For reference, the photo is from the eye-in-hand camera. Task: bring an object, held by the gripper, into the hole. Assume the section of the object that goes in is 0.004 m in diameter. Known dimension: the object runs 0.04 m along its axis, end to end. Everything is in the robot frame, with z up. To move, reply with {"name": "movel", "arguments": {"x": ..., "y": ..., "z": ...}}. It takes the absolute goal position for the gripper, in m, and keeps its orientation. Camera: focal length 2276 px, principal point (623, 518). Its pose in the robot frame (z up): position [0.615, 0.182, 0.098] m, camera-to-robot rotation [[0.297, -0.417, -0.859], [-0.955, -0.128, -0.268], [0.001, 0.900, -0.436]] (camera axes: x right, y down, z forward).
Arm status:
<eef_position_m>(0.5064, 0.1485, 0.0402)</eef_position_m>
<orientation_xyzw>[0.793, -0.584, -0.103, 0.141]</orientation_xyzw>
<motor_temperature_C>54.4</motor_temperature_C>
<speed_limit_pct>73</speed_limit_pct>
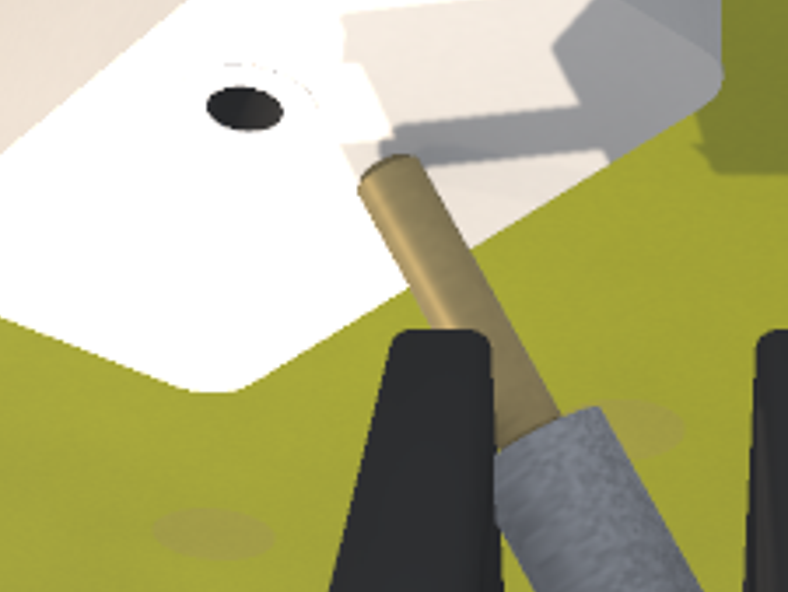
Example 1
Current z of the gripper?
0.0402 m
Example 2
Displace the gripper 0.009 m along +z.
{"name": "movel", "arguments": {"x": 0.5064, "y": 0.1485, "z": 0.0492}}
